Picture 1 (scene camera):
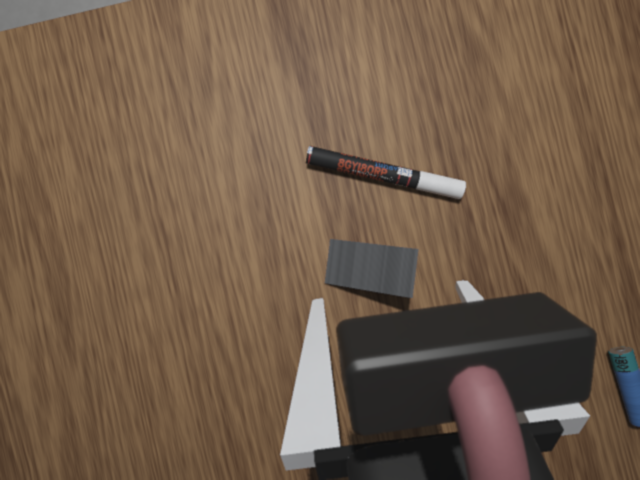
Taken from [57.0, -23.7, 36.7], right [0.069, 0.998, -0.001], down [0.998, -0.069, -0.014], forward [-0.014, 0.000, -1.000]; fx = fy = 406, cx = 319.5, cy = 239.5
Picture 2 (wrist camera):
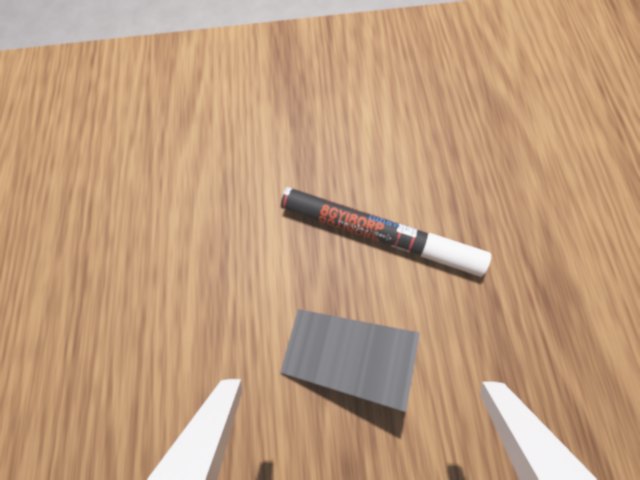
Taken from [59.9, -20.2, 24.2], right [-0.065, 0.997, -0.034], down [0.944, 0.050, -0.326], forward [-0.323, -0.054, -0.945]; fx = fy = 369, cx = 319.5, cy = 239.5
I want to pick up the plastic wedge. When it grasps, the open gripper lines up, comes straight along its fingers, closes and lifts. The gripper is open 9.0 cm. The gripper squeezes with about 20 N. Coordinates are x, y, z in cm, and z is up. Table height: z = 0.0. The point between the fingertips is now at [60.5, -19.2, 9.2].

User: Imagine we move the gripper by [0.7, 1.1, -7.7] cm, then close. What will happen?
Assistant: It slips out as the fingers close.
